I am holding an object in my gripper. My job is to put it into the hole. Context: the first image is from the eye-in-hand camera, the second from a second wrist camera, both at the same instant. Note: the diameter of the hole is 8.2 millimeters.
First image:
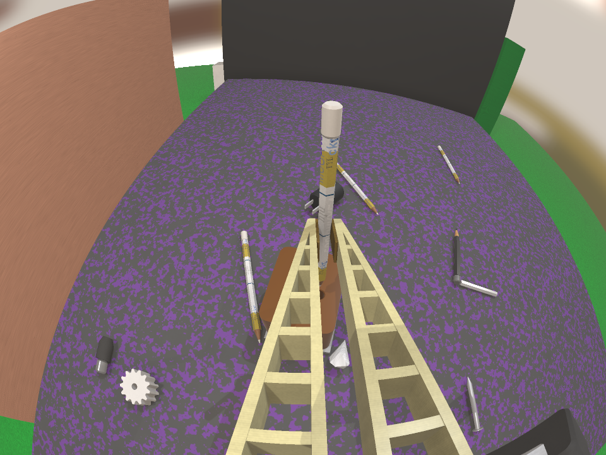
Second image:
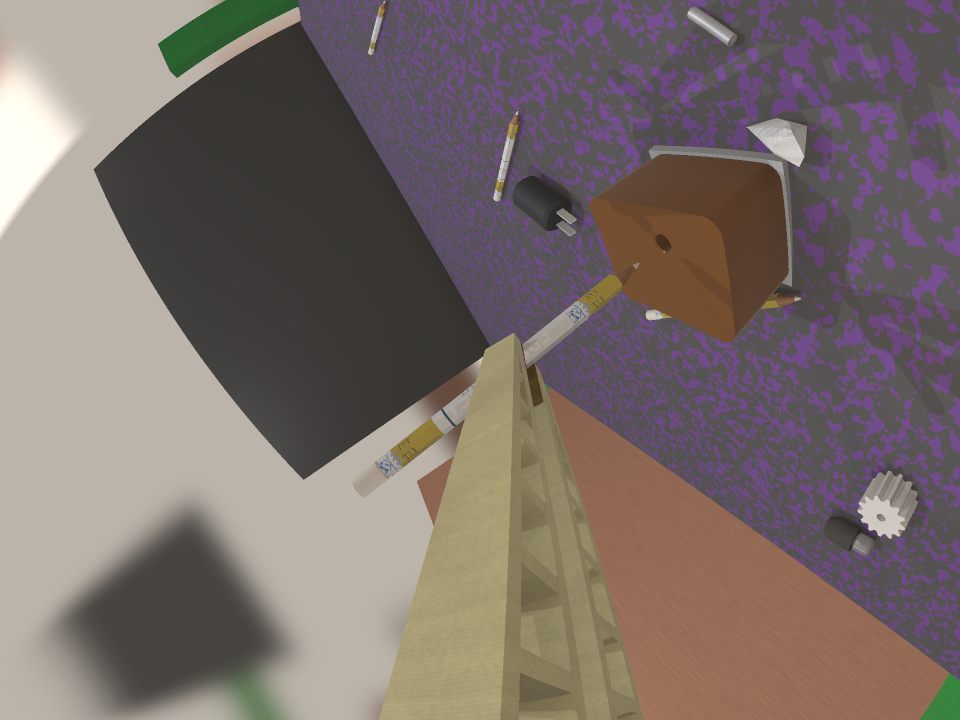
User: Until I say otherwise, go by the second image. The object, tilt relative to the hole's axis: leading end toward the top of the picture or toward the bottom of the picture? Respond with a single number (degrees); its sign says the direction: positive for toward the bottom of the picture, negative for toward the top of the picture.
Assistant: 0.0
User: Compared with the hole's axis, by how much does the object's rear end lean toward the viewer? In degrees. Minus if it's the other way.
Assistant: -0.1
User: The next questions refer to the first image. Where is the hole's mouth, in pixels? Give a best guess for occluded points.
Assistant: [319, 294]
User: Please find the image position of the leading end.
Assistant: [320, 286]
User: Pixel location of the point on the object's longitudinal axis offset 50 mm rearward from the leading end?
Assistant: [323, 245]
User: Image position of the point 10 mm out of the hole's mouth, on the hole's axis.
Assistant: [319, 288]
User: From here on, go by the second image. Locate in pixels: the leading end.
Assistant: [638, 263]
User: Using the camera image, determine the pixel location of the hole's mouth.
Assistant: [662, 243]
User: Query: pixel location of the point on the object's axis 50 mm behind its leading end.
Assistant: [541, 342]
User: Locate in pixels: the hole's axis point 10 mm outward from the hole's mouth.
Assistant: [646, 256]
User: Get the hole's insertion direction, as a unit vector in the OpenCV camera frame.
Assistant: [0.78, -0.62, 0.09]
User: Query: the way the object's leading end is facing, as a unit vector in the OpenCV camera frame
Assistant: [0.78, -0.62, 0.09]
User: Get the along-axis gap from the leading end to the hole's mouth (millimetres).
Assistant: 15 mm
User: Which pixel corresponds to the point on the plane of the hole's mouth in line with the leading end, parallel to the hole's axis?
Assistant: [662, 243]
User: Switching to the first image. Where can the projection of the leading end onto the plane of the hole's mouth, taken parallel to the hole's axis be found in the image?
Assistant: [319, 294]
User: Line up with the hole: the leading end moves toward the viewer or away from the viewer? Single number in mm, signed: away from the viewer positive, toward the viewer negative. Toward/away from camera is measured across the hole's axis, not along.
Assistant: 0
